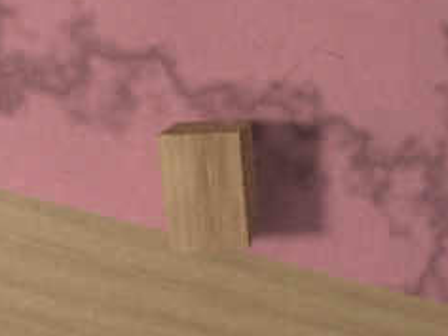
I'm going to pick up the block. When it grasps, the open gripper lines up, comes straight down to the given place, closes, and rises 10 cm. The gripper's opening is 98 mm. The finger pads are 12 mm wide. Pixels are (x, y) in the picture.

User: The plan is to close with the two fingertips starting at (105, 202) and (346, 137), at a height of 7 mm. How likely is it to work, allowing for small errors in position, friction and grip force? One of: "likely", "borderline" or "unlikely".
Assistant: likely
